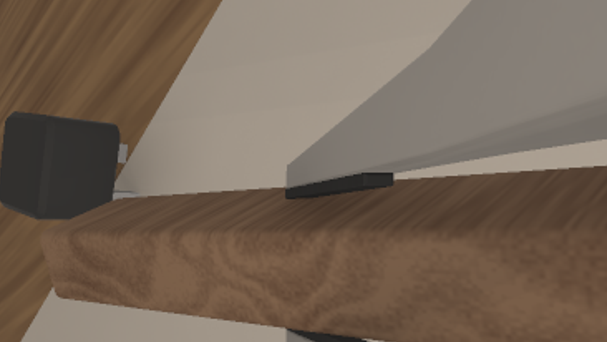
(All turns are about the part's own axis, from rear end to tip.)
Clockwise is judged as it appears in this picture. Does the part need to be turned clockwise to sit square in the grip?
Yes
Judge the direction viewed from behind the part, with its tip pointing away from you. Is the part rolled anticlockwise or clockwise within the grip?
Anticlockwise
